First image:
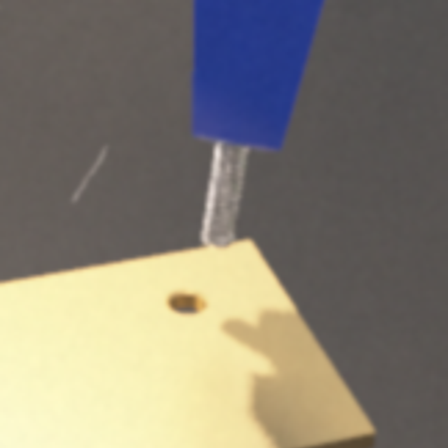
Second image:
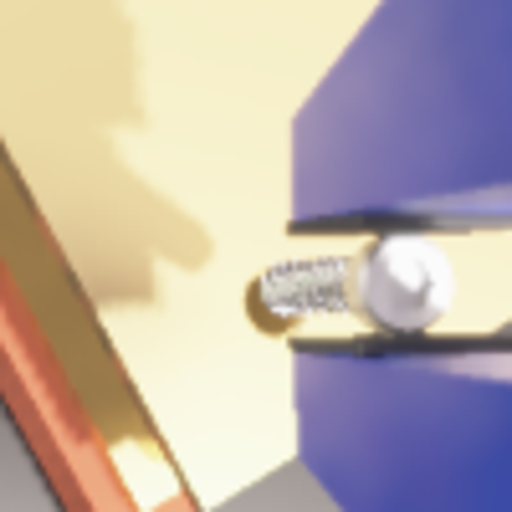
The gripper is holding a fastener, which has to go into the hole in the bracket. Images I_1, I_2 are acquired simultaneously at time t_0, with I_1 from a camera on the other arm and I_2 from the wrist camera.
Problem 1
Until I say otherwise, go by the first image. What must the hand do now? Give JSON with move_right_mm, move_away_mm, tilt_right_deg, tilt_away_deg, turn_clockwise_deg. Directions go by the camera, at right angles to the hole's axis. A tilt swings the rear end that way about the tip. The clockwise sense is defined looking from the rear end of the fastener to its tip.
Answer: {"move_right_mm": -4.5, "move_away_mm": 0.5, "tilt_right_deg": -5, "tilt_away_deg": -6, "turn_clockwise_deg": 0}
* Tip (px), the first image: (217, 241)
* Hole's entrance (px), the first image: (187, 301)
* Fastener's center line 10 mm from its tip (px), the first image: (226, 187)
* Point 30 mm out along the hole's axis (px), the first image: (193, 147)
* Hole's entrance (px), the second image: (276, 302)
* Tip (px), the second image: (285, 286)
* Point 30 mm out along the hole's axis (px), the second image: (417, 262)
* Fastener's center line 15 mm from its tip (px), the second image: (343, 285)
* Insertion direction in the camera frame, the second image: [-0.45, 0.11, 0.89]
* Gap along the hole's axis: 12.7 mm
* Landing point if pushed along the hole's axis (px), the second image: (232, 302)
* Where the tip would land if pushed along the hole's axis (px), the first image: (214, 305)

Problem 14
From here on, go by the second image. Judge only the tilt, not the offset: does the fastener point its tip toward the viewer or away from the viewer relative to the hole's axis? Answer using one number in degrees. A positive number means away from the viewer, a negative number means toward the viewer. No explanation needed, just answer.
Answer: +6

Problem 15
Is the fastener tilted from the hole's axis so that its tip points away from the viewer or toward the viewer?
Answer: Away
